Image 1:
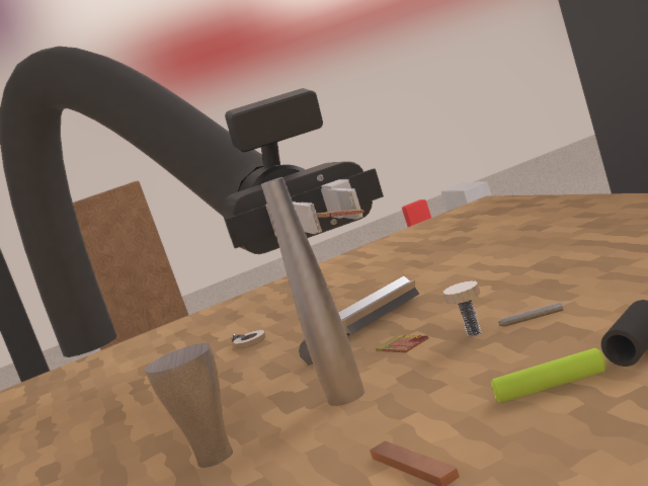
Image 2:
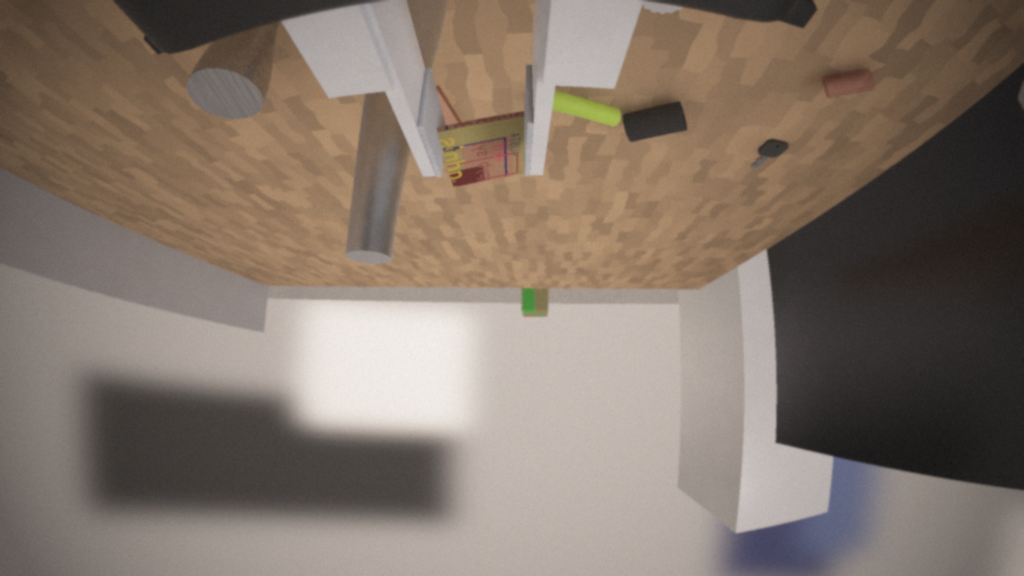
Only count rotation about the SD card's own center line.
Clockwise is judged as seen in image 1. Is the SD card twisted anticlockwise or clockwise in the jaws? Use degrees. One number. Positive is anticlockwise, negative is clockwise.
-12
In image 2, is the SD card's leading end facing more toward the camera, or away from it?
Away
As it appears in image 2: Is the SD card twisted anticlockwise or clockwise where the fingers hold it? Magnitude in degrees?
12 degrees anticlockwise
